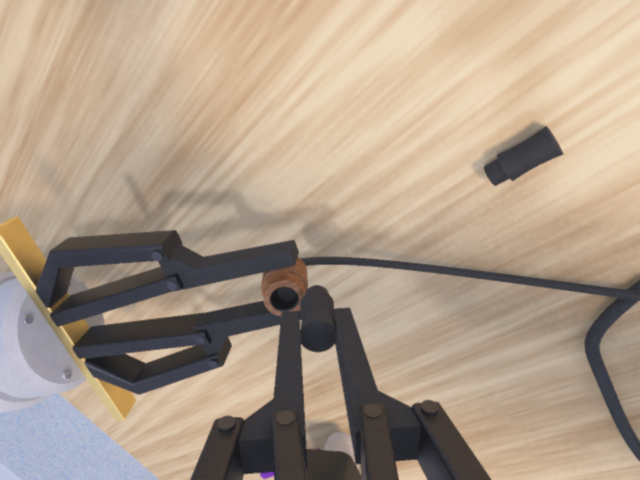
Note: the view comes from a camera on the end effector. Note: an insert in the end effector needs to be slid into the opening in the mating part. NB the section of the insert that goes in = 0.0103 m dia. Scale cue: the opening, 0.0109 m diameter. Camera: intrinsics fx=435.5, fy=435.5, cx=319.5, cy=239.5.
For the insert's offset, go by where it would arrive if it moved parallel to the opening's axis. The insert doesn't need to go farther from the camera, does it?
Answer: Yes, it does.
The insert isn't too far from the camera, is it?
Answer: No, it isn't.
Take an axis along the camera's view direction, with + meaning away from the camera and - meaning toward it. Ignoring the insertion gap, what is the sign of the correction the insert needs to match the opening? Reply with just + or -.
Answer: +
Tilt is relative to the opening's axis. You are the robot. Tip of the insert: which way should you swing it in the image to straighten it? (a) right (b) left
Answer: b
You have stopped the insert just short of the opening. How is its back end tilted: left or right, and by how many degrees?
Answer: Left, 1.9°
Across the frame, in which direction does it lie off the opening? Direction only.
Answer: right
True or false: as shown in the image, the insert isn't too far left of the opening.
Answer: True
